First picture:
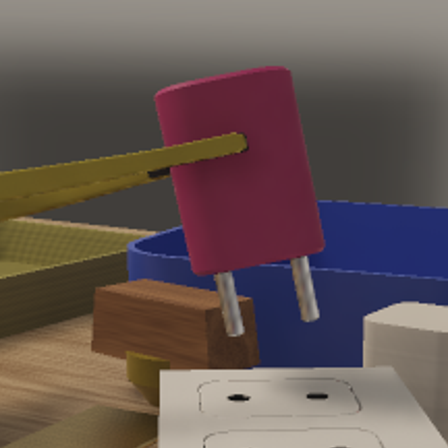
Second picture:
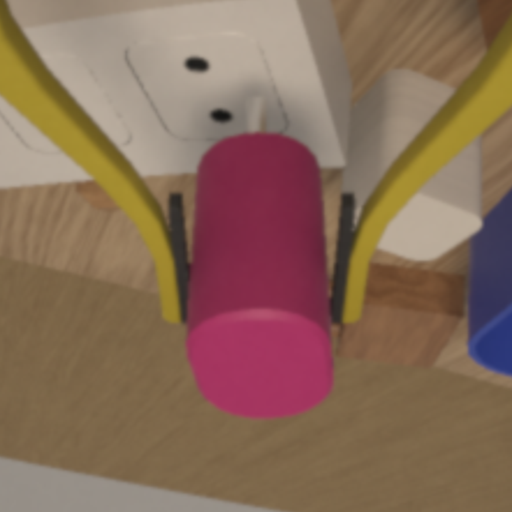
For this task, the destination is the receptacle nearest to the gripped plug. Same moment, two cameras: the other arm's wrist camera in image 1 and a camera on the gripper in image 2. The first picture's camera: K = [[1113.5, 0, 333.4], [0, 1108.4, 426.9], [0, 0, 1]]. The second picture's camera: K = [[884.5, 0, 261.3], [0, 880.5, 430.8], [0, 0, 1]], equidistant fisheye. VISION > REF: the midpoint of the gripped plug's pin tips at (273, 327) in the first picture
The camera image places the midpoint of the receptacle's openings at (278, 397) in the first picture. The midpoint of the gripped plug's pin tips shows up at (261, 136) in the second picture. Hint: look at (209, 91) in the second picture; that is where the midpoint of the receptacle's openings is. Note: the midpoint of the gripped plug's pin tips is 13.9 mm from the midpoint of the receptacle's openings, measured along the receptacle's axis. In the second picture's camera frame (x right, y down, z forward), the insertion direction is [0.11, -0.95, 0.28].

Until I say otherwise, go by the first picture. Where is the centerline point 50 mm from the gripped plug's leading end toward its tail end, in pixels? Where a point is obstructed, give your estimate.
(231, 124)
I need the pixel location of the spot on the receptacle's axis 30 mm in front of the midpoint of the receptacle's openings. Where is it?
(279, 274)
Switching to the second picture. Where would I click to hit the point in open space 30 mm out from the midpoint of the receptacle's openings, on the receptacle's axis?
(189, 202)
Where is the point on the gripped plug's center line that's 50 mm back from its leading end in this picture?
(261, 323)
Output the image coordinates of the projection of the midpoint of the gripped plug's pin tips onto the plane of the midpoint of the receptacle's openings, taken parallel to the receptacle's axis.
(268, 86)
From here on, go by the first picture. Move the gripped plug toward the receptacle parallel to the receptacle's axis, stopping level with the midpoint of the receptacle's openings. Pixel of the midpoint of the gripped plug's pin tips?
(273, 381)
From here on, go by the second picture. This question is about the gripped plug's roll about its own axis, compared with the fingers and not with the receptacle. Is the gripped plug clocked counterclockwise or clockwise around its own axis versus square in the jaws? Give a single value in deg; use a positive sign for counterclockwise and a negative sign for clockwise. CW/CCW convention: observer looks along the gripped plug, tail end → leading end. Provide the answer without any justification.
7
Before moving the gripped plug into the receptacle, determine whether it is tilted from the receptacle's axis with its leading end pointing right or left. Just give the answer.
left
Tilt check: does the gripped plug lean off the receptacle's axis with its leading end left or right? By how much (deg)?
left, 5°
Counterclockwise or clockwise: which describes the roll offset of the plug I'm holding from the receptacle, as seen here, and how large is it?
Clockwise, 6°.
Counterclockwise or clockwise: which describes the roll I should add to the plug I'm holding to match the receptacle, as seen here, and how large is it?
Counterclockwise, 6°.
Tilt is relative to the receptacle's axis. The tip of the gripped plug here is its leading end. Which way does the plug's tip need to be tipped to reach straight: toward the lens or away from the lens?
Toward the lens, by 14°.
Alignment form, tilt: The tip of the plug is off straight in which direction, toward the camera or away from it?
The tip is off straight by 14° away from the camera.
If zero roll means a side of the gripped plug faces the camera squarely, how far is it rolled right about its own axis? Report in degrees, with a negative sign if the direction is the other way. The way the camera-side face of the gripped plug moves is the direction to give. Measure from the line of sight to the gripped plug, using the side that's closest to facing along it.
-7
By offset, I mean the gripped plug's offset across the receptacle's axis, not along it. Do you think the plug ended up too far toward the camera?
Yes
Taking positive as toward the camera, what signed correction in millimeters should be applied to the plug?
-5 mm
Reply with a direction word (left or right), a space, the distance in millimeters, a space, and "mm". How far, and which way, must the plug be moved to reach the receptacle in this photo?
left 13 mm
